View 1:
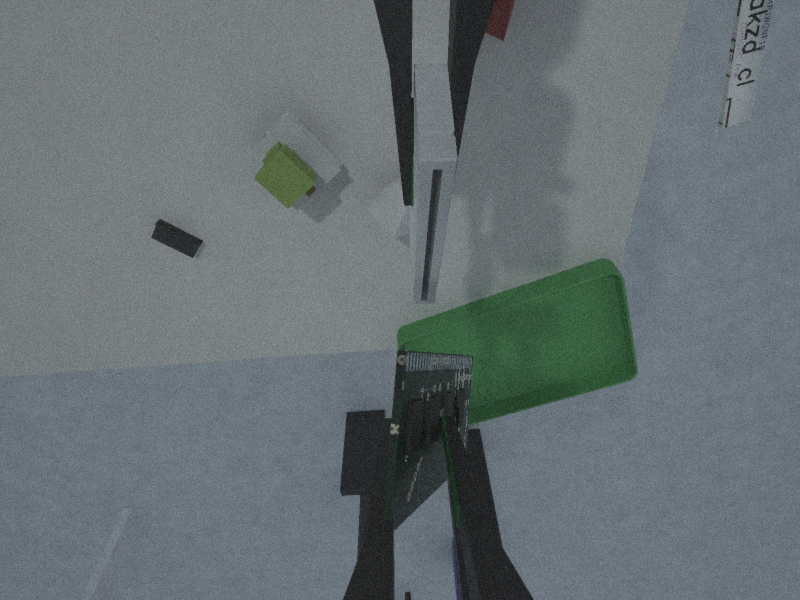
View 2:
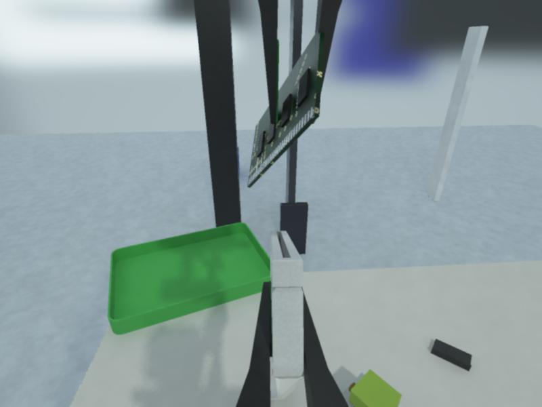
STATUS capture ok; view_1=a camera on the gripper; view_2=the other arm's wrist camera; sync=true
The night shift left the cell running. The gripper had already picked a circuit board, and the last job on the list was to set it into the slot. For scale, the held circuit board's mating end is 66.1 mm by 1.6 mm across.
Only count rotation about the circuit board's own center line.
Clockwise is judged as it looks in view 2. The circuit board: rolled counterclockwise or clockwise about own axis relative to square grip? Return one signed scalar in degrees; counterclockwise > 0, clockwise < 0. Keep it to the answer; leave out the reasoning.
-21
